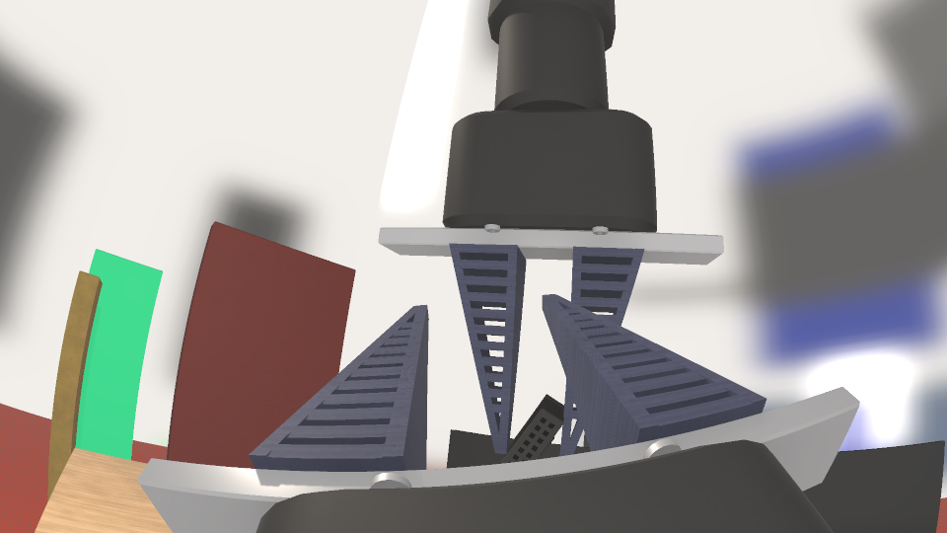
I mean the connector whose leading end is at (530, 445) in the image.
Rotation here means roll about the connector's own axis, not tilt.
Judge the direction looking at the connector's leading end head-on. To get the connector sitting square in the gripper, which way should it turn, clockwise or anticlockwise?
anticlockwise

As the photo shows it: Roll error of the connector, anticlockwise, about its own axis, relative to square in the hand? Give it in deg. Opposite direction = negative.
-30

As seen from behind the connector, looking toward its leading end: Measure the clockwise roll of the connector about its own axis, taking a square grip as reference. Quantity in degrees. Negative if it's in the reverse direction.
-30
